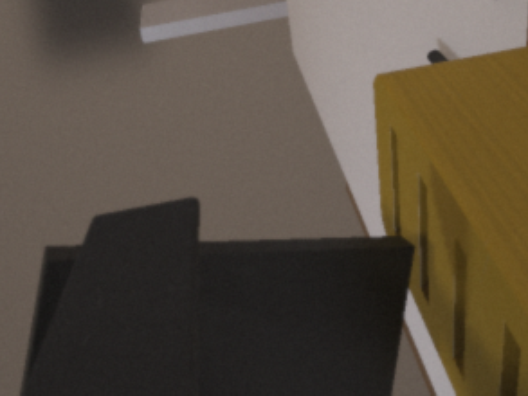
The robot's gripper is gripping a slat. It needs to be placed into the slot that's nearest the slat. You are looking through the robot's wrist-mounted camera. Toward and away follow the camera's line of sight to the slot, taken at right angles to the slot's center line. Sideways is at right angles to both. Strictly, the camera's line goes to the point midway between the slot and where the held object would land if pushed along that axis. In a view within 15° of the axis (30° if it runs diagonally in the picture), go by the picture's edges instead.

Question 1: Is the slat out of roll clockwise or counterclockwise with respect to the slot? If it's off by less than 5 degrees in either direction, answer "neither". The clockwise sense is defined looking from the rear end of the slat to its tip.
Counterclockwise
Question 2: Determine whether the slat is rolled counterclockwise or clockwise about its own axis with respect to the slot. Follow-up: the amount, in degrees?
Counterclockwise, 19.9 degrees
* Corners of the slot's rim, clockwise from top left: (454, 235), (466, 256), (463, 380), (452, 358)
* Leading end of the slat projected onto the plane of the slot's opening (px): (455, 318)
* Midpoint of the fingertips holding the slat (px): (170, 337)
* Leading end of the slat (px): (394, 330)
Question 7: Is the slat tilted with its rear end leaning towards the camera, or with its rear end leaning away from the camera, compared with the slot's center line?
Towards
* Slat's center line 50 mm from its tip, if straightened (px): (201, 368)
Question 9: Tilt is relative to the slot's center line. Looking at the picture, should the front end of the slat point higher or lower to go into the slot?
higher
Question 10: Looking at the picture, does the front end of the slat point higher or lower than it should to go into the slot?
lower
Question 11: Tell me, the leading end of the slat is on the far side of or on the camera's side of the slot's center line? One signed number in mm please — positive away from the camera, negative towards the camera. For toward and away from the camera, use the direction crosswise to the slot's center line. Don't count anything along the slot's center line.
5
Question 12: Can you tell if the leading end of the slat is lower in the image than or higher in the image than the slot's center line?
Lower
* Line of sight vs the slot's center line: 74.6 degrees
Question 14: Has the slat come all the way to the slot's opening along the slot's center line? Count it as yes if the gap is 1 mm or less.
No
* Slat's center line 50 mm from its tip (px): (213, 350)
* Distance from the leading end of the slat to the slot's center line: 6 mm
